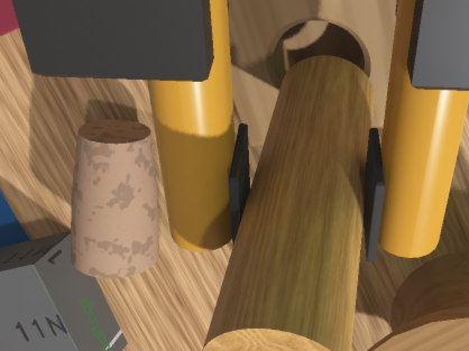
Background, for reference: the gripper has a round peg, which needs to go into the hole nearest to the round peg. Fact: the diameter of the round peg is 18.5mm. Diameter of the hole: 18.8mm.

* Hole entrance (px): (318, 66)
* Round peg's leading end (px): (327, 96)
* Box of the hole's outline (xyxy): [272, 23, 364, 104]
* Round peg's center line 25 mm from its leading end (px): (310, 182)
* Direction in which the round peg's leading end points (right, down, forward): [0.12, -0.65, 0.75]

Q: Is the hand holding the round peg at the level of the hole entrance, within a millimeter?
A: No
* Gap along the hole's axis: 7.3 mm
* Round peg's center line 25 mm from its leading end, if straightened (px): (312, 177)
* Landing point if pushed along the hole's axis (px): (330, 76)

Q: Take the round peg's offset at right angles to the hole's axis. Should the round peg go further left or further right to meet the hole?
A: left

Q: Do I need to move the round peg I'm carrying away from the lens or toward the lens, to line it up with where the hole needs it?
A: I need to move it toward the lens.

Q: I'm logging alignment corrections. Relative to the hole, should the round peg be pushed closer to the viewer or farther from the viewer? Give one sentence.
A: It should be pushed closer to the viewer.

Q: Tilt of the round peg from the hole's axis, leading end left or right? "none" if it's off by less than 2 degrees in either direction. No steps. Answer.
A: none

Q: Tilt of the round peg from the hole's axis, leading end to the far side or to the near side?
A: Near side

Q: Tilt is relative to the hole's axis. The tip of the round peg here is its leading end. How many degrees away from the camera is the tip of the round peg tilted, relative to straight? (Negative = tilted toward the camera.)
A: -2.7°
